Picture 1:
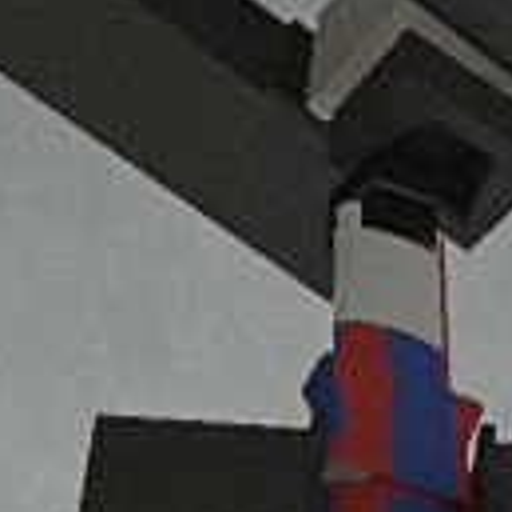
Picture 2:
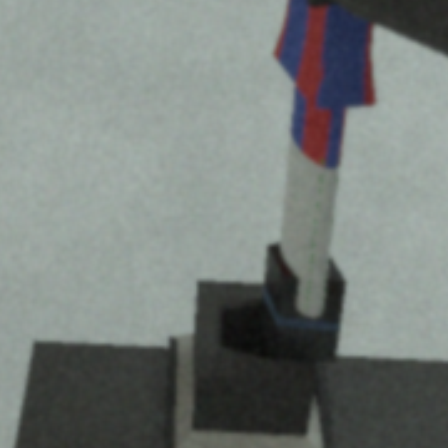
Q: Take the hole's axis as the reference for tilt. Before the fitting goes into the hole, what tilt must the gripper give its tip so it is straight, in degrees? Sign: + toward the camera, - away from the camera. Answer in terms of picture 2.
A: -2°
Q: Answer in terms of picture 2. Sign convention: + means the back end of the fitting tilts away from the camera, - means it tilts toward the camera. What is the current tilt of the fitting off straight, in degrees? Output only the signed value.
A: +2
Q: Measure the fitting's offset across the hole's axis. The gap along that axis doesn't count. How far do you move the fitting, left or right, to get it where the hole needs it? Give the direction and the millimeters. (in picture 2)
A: 3.7 mm left
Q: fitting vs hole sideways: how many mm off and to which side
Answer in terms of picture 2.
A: 3.7 mm, right
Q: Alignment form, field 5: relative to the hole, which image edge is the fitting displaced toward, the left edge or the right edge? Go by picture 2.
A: Right edge
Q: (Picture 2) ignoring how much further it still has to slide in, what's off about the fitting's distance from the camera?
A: it's too close
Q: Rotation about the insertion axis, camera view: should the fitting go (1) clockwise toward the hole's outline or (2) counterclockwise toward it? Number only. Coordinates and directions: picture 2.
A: 1
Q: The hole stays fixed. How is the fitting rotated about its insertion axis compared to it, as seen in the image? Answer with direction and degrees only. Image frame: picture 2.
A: counterclockwise 12 degrees
